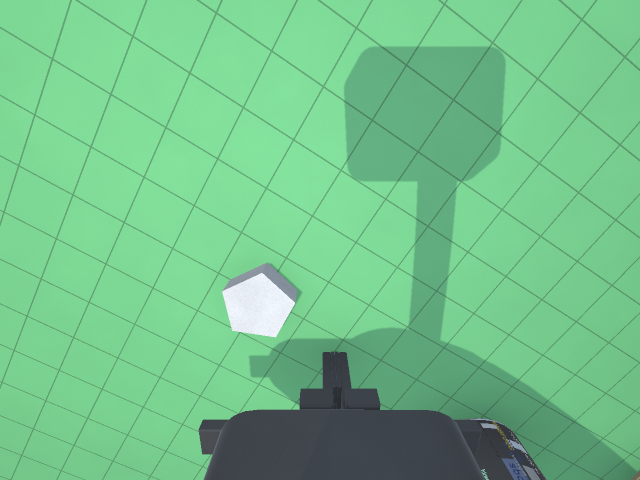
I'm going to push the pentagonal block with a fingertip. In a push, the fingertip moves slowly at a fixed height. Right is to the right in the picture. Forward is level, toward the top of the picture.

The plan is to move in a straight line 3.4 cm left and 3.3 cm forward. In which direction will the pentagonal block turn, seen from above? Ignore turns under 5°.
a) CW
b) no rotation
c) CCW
b
